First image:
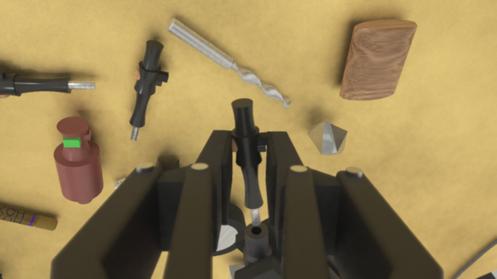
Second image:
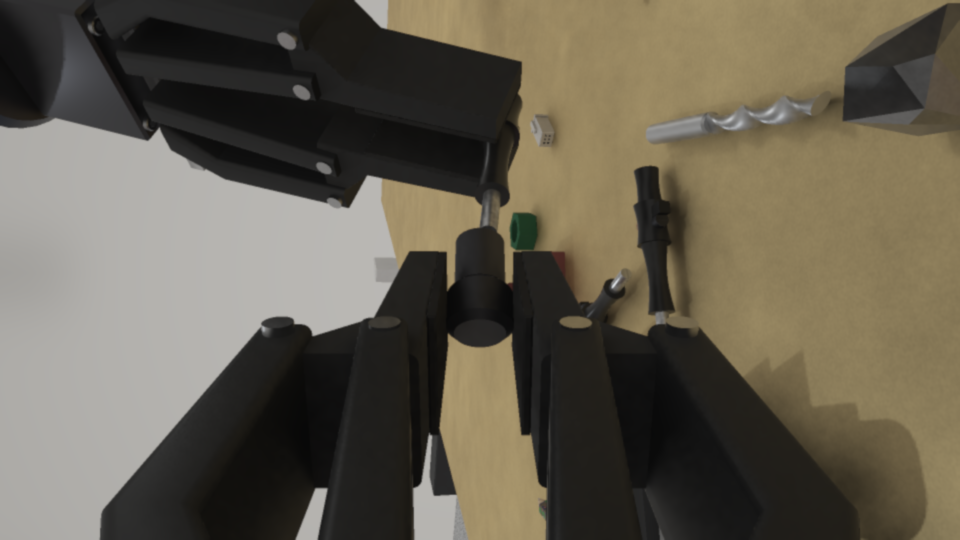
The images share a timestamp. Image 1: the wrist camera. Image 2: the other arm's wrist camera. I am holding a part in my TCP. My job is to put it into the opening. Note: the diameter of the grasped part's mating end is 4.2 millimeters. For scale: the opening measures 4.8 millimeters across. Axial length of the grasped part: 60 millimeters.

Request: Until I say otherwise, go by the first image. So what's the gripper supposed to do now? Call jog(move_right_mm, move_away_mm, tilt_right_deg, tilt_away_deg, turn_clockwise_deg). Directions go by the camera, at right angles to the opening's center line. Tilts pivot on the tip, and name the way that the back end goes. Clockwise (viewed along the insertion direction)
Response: jog(-0.1, -1.8, 3, -5, 0)
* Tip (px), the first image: (256, 222)
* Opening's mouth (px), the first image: (256, 230)
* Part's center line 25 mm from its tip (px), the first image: (251, 178)
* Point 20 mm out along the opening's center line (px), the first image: (255, 199)
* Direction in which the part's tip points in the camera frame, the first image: [0.10, 0.86, 0.51]
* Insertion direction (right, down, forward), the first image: [0.04, 0.81, 0.58]
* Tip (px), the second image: (488, 231)
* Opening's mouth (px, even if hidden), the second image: (479, 242)
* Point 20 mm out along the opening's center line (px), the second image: (479, 178)
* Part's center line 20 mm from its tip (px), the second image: (494, 172)
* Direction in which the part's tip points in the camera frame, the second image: [-0.09, 0.75, -0.65]
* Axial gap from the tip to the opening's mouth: 3.1 mm
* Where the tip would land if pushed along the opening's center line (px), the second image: (488, 242)
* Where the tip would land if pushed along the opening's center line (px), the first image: (256, 227)
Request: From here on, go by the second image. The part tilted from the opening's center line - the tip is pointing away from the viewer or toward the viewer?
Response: Toward
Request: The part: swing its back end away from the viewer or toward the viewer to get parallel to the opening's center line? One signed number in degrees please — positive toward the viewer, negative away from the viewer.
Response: 3
